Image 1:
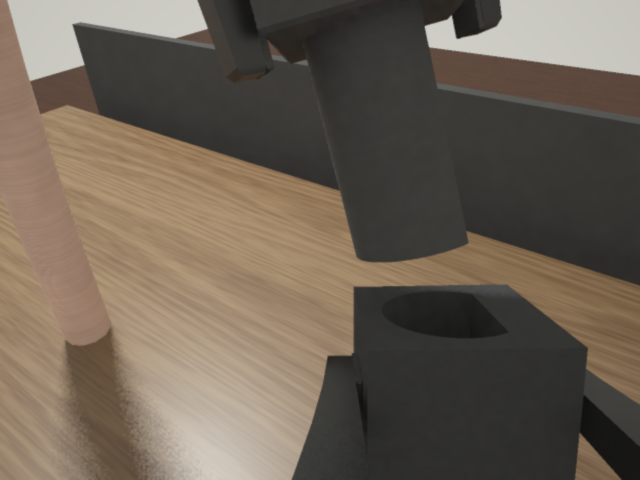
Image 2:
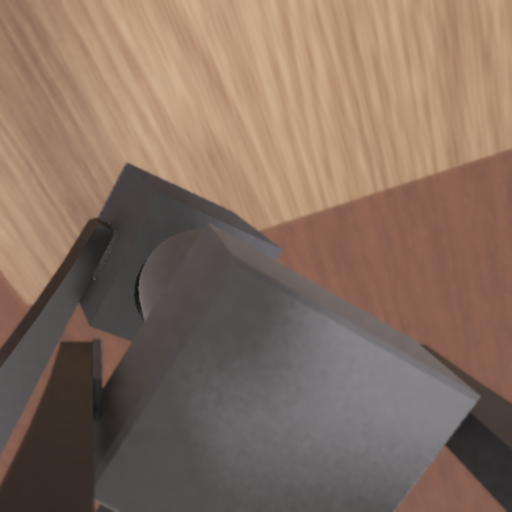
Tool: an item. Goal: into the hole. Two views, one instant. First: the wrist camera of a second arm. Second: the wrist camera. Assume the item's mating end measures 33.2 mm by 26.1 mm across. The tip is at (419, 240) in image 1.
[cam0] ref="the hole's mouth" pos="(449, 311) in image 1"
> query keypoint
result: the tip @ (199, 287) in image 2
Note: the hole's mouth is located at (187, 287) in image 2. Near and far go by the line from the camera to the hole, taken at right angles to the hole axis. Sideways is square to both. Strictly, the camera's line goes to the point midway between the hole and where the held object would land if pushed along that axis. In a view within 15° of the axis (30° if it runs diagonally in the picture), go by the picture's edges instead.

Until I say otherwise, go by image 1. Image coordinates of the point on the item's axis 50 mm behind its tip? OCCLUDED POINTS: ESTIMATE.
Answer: (374, 38)
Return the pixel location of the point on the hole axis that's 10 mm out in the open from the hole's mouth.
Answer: (451, 273)
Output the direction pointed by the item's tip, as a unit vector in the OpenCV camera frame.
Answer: [0.25, 0.95, 0.19]
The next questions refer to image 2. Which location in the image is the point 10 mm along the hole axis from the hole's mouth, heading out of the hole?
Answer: (199, 301)
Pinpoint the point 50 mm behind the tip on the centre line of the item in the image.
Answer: (240, 371)
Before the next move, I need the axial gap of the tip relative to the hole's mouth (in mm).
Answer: 17.2 mm
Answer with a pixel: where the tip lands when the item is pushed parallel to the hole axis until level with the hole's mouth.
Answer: (177, 263)
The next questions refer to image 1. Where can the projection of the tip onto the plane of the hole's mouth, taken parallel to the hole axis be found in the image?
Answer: (417, 304)
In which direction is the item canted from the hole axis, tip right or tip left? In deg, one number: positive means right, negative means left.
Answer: 13
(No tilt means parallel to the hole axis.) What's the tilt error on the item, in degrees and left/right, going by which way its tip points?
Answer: 13° right
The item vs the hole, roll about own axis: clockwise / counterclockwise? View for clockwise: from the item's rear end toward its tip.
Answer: clockwise
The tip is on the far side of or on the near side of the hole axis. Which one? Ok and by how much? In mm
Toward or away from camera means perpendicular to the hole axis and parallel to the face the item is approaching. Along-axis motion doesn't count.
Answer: far side, 4.0 mm
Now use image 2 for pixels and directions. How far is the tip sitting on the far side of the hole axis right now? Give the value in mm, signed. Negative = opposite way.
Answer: -8.6
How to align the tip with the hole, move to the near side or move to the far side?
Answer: far side
